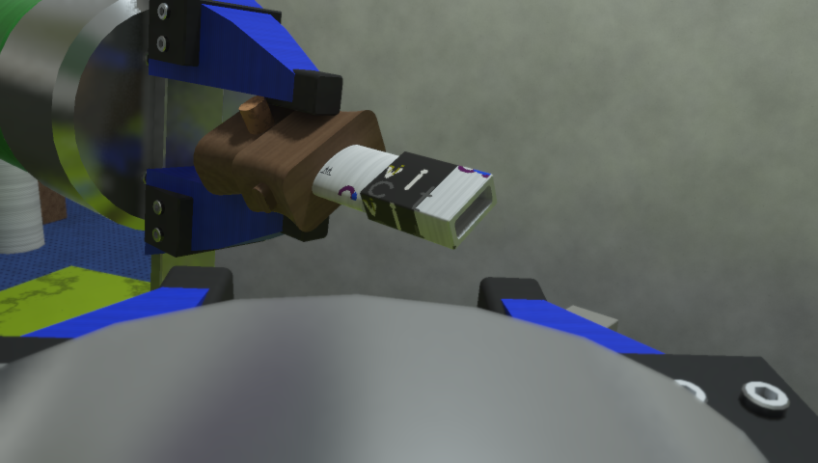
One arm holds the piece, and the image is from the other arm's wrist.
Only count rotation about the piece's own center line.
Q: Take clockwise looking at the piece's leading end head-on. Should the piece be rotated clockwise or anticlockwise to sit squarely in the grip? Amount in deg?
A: Clockwise, 31°

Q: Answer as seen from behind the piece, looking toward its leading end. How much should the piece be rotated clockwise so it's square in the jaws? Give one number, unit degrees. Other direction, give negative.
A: -31

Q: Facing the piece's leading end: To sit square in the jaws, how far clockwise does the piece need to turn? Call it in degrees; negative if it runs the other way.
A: 31
